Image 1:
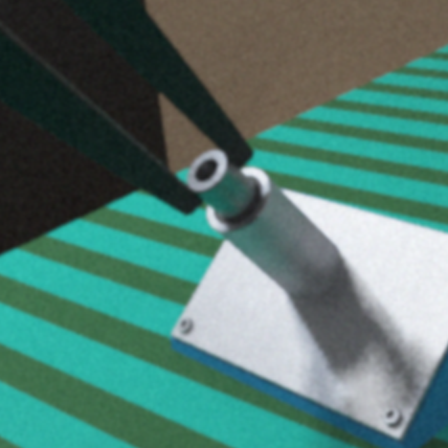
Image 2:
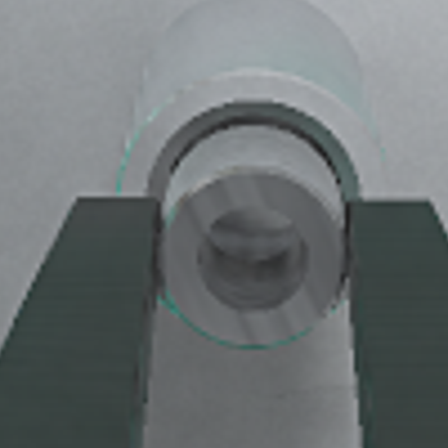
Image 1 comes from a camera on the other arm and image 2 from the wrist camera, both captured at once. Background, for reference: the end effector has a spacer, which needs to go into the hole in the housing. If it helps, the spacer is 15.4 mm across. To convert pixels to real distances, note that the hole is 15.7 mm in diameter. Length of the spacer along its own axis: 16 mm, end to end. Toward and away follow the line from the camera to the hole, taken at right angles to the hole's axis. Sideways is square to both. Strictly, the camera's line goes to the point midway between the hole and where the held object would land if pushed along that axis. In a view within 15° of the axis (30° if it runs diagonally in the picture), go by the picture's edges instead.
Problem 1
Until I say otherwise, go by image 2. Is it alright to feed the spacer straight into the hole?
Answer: Yes. It's lined up and straight, so guide it straight in.

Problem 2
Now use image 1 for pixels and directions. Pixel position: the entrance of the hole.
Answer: (237, 199)

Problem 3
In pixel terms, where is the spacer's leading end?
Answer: (234, 196)

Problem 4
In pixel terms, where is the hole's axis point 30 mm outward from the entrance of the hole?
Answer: (184, 149)

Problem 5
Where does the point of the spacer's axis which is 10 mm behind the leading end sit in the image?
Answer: (216, 180)

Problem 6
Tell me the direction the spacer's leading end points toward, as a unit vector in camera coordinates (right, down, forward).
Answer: [0.55, 0.52, 0.66]

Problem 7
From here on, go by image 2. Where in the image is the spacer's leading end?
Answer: (253, 212)

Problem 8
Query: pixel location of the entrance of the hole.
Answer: (253, 206)

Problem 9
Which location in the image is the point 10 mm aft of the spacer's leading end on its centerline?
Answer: (252, 241)

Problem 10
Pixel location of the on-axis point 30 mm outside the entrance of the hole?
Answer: (253, 301)

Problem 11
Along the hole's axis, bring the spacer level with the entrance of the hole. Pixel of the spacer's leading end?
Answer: (253, 206)

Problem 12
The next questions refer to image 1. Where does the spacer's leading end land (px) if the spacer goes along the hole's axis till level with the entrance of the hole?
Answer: (237, 199)
